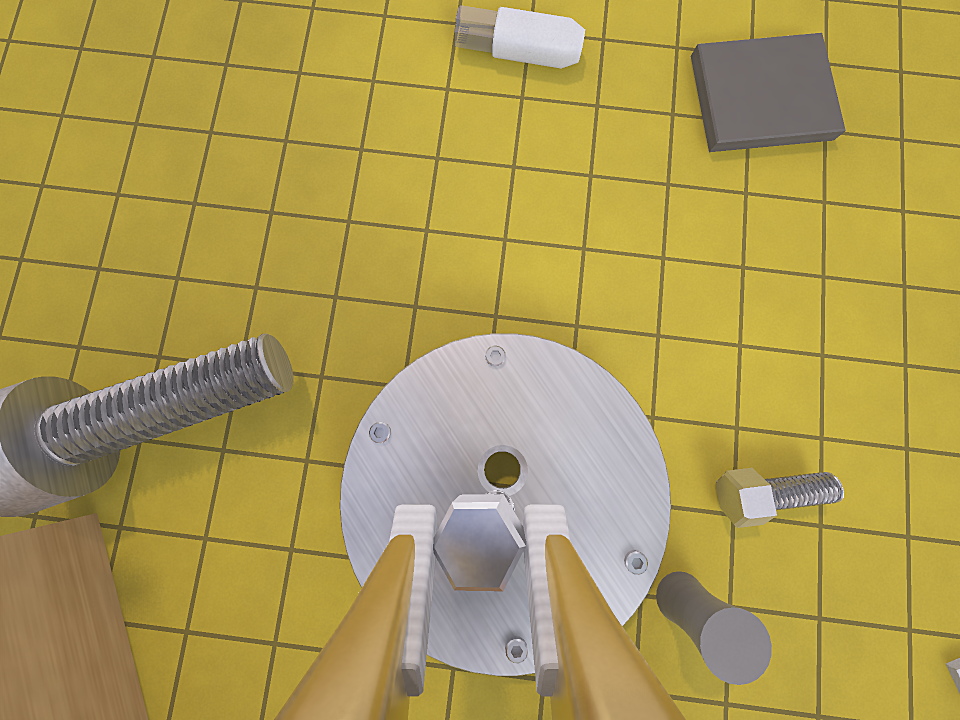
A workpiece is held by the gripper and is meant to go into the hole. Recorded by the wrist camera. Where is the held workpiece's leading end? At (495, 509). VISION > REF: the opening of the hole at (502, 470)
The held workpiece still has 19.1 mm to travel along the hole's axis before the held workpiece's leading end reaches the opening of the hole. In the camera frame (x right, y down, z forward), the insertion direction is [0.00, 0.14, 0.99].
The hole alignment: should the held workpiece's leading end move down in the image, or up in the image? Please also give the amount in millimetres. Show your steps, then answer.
Tip at (495, 509), hole at (502, 470)
Gap along the axis ≈ 19.1 mm
Pushed straight in, it lands at (493, 496)
Its miss has a component of 26.1 px down in the image
Scale that way ≈ 3.39 px/mm
Offset = 26.1 / 3.39 = 7.7 mm
So: up, 7.7 mm
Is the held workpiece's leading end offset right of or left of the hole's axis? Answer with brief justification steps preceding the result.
Tip at (495, 509), hole at (502, 470)
Gap along the axis ≈ 19.1 mm
Pushed straight in, it lands at (493, 496)
Its miss has a component of 9.3 px left
Scale that way ≈ 3.29 px/mm
Offset = 9.3 / 3.29 = 2.8 mm
So: left
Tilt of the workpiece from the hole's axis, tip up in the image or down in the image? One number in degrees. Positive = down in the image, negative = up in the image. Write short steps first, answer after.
Tip at (495, 509)
30 mm back along its center line: (479, 541)
If it were straight, that would be at (501, 540)
The difference has a component of 1.1 px down in the image
At about 5.5 px/mm, that's 1.1 / 5.5 = 0.2 mm
Its rear end leans asin(0.2 / 30) = 0° that way
So: 0
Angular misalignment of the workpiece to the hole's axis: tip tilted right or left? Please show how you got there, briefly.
Tip at (495, 509)
30 mm back along its center line: (479, 541)
If it were straight, that would be at (501, 540)
The difference has a component of 22.4 px left
At about 5.25 px/mm, that's 22.4 / 5.25 = 4.3 mm
Its rear end leans asin(4.3 / 30) = 8° that way, so its tip points right
So: right
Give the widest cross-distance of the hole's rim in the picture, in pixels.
38 px
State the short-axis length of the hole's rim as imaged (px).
37 px
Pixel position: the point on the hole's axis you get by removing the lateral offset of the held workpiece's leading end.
(506, 478)
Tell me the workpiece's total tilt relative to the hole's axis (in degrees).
8 deg
